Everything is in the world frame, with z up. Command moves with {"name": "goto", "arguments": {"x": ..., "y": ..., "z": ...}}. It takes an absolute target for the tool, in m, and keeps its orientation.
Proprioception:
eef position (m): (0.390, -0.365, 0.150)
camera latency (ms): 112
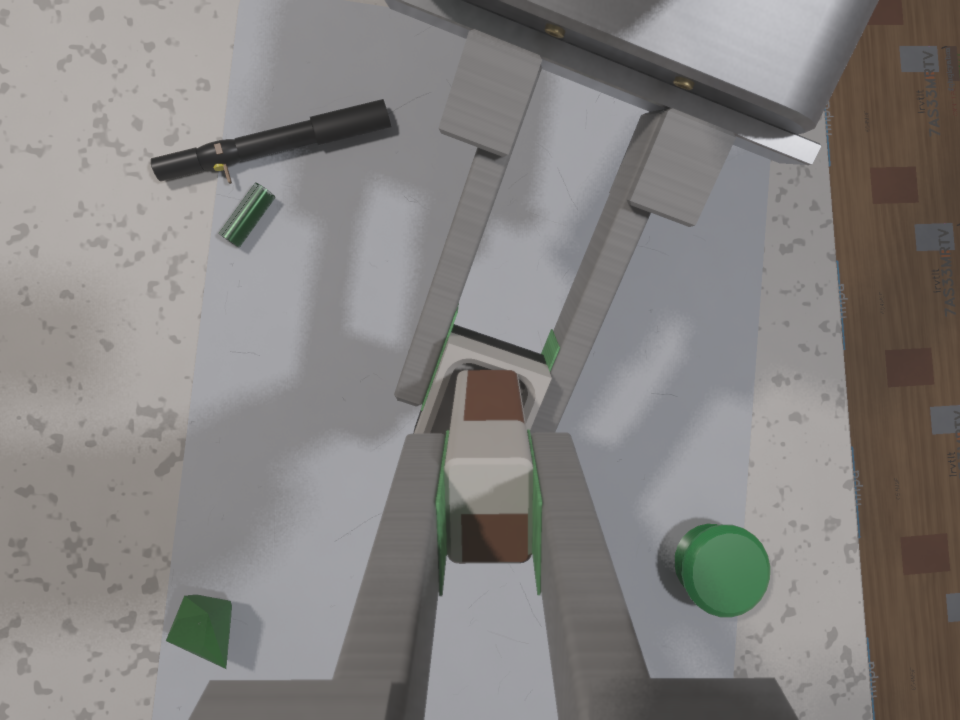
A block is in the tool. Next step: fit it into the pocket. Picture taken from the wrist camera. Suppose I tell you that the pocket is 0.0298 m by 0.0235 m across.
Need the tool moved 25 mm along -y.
{"name": "goto", "arguments": {"x": 0.390, "y": -0.390, "z": 0.150}}
